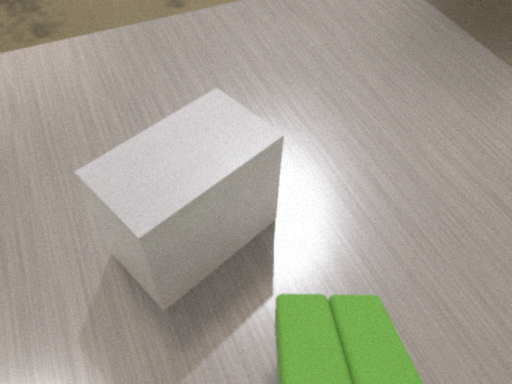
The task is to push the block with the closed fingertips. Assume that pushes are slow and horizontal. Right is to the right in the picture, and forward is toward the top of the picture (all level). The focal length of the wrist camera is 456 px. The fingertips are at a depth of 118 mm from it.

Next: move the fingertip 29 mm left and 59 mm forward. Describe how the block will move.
It slides, and turns counterclockwise by about 45° (seen from above).

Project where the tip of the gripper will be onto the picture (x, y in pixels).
(224, 146)

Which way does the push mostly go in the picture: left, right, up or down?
up

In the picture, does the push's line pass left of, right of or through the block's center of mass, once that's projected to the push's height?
Right of it

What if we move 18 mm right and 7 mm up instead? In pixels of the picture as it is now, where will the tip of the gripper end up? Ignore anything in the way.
(401, 299)

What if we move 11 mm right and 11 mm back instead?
(374, 354)

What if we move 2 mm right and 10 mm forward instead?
(331, 277)

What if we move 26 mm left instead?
(225, 310)

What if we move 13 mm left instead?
(276, 310)

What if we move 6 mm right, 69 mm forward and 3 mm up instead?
(325, 120)
